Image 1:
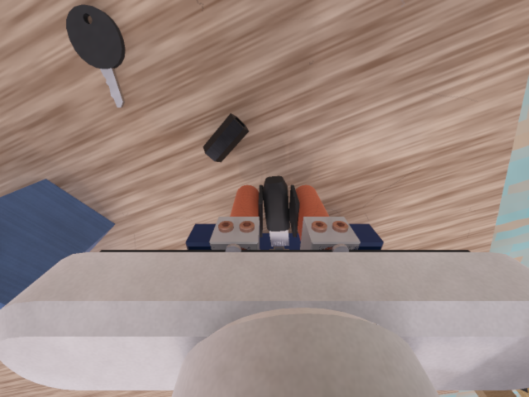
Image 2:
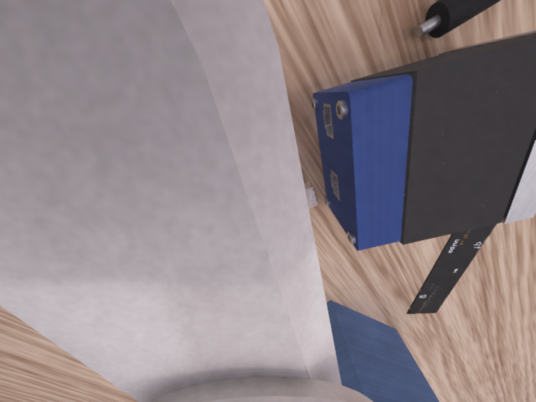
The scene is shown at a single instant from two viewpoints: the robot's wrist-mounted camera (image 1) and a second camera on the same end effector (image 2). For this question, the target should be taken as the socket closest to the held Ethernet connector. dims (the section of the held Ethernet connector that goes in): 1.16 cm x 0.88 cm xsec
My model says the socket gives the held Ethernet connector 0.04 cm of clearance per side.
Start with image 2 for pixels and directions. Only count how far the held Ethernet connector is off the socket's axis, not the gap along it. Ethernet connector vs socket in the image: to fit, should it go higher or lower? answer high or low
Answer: high

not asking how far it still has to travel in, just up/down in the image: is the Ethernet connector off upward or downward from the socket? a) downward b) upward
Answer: a

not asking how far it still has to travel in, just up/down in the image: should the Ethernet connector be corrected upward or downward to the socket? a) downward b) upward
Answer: b

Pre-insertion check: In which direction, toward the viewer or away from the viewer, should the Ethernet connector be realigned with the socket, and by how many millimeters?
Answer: Away from the viewer, 2.2 mm

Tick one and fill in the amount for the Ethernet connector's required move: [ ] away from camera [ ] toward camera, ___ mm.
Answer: Away from camera, 2.2 mm

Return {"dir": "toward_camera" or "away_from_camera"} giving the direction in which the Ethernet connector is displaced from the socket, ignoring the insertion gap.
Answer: {"dir": "toward_camera"}

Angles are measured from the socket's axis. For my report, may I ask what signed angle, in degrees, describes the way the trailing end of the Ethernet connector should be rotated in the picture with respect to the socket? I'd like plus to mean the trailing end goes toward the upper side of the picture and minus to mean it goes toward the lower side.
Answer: +7°
